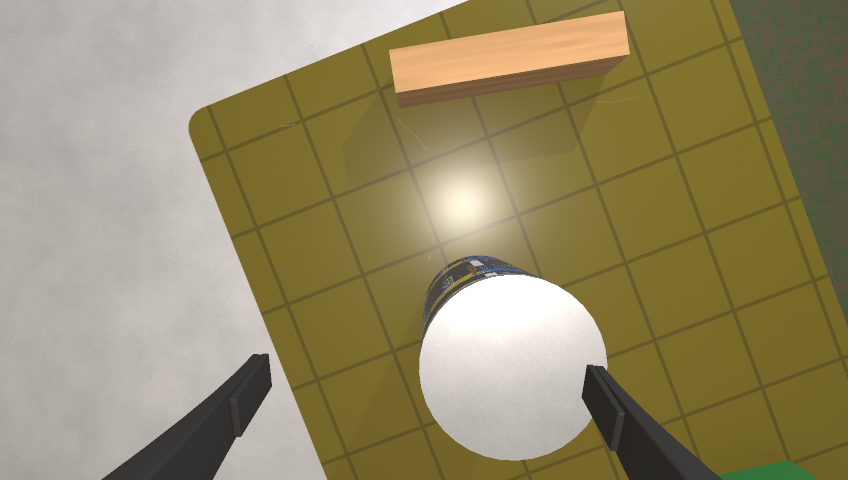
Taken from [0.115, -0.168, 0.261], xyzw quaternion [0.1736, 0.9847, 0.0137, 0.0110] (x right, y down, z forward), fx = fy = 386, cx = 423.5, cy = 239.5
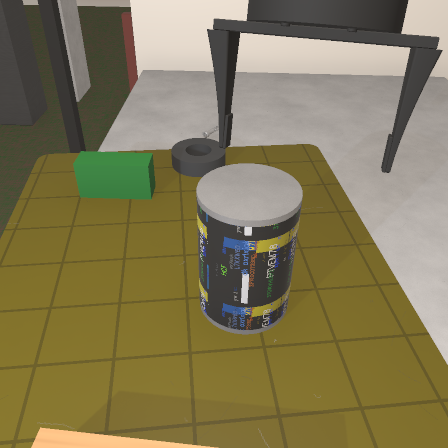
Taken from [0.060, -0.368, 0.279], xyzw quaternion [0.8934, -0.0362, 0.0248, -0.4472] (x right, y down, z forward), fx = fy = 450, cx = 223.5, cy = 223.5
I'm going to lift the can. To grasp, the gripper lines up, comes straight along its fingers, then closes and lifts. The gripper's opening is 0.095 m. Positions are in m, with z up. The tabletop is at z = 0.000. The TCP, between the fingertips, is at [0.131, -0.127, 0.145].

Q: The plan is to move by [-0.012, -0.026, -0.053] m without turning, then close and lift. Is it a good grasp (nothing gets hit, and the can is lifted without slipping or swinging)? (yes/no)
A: no

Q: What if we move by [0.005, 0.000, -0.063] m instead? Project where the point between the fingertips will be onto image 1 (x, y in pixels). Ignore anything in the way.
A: [418, 327]

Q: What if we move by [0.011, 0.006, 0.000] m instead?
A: [399, 405]

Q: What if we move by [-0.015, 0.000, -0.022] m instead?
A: [465, 338]

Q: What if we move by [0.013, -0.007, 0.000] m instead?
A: [380, 368]
